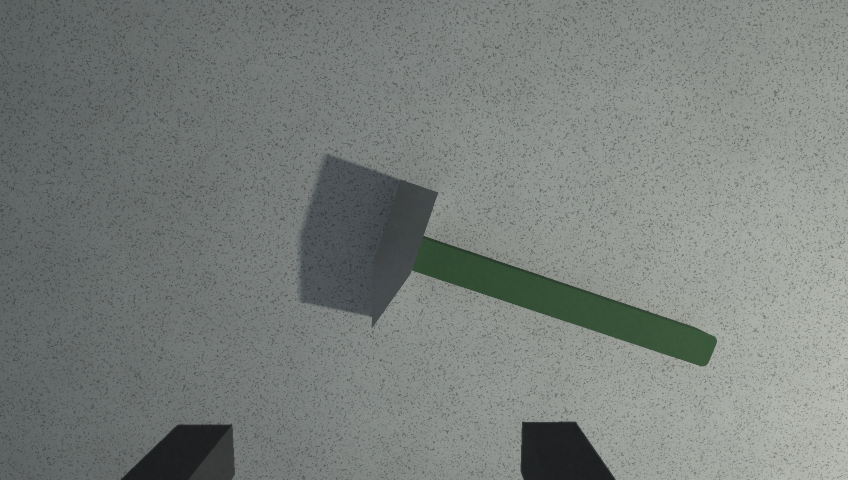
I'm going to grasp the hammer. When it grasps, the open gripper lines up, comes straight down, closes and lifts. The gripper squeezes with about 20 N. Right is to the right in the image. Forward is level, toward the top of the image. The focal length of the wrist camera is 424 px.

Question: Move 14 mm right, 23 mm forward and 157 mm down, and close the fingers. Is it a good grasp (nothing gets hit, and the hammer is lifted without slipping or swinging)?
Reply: No

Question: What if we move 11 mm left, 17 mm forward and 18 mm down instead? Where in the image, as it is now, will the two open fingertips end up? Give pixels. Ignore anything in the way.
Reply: [220, 357] and [469, 356]
